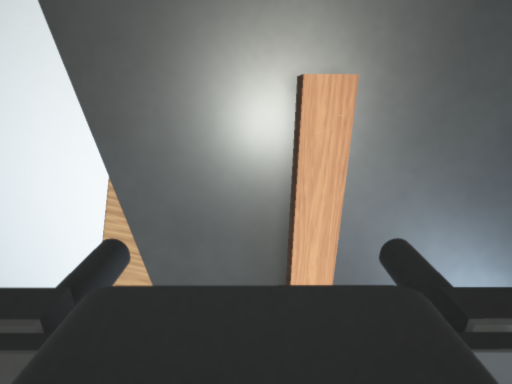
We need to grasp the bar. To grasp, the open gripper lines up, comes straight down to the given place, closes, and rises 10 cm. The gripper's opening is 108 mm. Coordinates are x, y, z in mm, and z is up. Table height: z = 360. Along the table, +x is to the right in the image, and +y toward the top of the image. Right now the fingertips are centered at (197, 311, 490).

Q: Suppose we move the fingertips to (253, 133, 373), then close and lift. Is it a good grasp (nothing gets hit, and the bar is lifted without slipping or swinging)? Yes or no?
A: No

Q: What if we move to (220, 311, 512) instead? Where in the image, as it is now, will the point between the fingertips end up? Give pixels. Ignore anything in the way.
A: (318, 287)
